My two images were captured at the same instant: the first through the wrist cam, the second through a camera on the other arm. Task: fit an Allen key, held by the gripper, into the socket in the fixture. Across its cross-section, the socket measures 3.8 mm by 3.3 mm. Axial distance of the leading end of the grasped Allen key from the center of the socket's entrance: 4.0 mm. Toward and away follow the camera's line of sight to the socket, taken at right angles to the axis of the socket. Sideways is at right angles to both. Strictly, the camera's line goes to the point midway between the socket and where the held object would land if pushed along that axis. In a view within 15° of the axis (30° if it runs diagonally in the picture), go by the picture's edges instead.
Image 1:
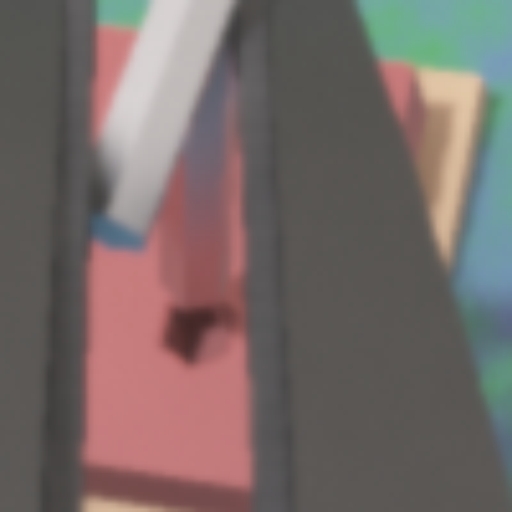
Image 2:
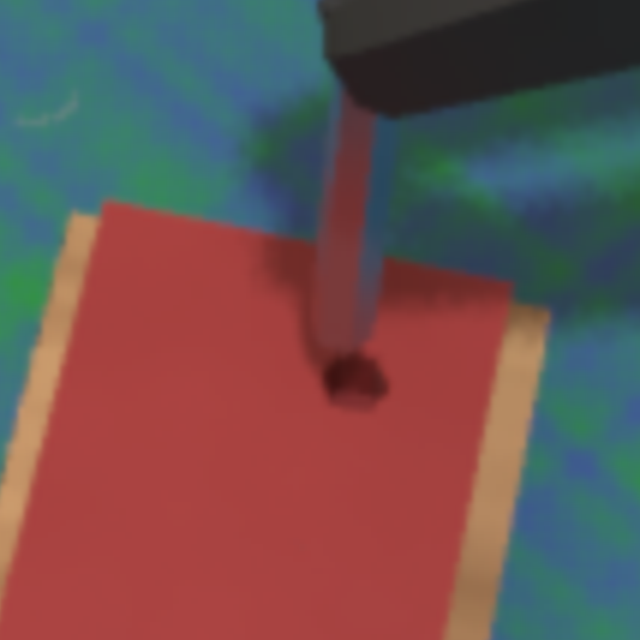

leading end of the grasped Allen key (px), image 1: x=195, y=278
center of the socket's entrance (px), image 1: x=197, y=328
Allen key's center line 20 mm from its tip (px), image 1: x=198, y=107
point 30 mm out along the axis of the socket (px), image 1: x=71, y=61
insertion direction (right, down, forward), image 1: [0.19, 0.54, 0.82]
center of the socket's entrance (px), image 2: x=354, y=379
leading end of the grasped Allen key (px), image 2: x=341, y=331
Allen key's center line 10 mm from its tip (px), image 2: x=355, y=199
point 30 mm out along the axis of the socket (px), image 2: x=393, y=49
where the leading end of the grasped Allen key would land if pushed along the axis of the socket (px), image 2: x=337, y=369
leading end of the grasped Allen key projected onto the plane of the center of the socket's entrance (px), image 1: x=210, y=310
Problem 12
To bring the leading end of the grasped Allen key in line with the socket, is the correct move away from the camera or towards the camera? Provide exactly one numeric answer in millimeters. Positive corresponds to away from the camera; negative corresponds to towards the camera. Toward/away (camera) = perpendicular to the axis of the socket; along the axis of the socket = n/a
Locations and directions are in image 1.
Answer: -0.6
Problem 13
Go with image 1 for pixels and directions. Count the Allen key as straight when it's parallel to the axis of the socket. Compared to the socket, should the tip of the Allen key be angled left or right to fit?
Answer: Right.
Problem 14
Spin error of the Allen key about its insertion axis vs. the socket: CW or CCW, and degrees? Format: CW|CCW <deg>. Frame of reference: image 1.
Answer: CW 6.6
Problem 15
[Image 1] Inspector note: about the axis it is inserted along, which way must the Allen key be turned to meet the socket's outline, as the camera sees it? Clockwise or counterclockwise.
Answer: counterclockwise
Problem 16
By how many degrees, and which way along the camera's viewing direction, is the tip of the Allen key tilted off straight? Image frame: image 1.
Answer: 5.3° away from the camera
